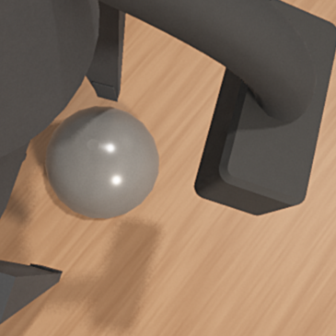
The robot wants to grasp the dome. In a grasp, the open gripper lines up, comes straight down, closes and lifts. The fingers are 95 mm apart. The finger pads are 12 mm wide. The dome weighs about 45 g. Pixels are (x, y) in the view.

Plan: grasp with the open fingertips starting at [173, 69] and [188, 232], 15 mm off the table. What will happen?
The fingers miss it, and close on air.
